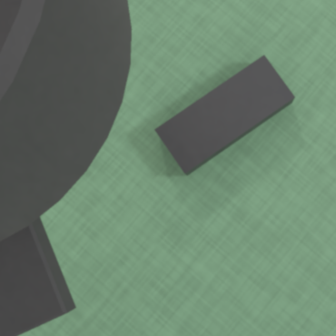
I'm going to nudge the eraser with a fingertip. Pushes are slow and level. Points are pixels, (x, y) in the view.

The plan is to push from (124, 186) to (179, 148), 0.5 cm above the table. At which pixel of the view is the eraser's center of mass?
(225, 115)

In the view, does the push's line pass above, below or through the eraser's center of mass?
Through it

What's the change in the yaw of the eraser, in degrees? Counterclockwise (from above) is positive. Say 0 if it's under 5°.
0
